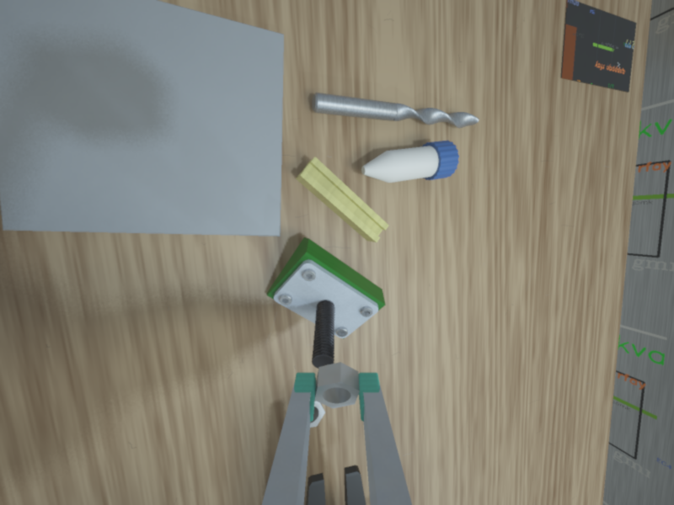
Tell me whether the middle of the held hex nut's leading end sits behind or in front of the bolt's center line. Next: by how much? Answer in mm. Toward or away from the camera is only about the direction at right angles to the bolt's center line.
in front, 0.3 mm
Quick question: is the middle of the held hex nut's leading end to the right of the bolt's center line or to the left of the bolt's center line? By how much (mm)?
right, 6.0 mm
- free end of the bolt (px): (322, 362)
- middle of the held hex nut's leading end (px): (336, 375)
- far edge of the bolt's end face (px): (322, 369)
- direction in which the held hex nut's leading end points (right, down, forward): [0.00, -0.53, 0.85]
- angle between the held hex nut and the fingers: 11°
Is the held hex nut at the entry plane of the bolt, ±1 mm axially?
no
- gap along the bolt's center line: 6.0 mm
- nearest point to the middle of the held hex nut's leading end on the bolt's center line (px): (322, 375)
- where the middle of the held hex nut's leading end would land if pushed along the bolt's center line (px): (336, 362)
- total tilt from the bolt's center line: 0°
